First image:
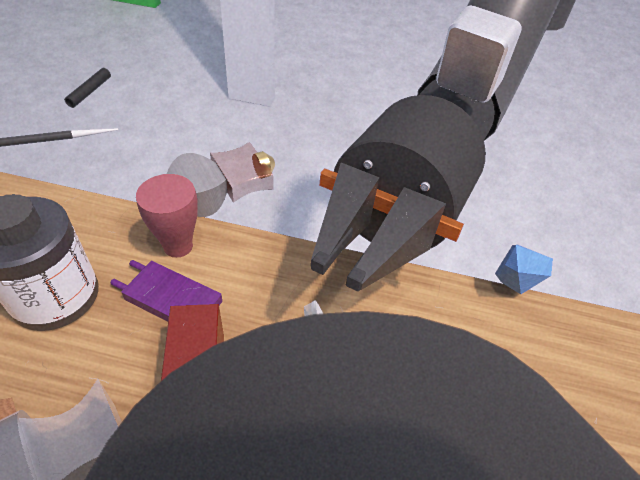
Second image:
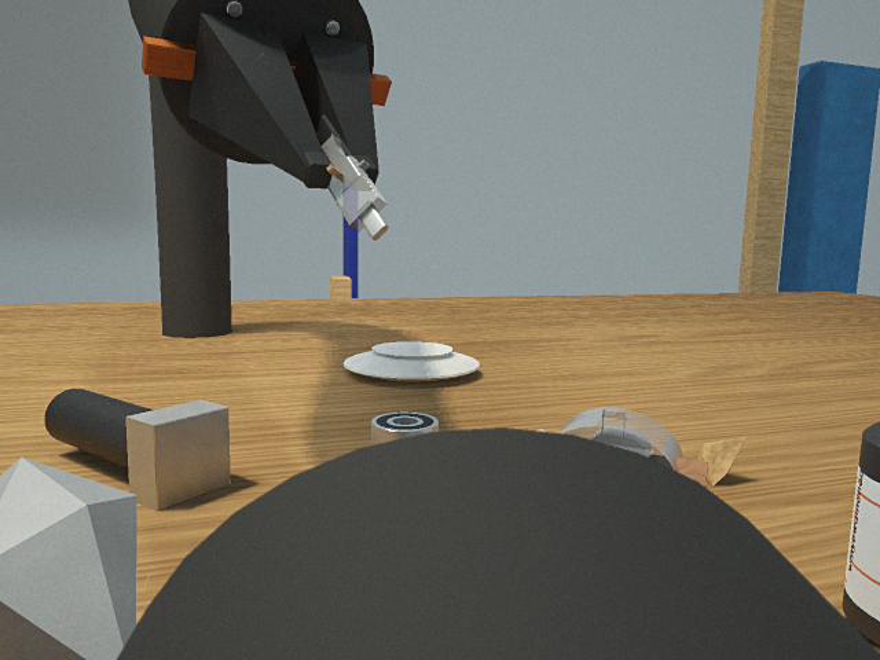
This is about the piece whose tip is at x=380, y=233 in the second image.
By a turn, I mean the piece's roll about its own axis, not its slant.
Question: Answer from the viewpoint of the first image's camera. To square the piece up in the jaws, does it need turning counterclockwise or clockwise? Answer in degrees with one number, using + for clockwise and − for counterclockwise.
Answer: +30.6
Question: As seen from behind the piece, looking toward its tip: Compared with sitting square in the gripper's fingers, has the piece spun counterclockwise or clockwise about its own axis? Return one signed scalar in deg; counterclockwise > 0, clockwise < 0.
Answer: +30.6
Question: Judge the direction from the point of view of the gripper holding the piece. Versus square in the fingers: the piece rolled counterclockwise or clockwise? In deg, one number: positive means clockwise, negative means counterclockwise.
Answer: -30.6
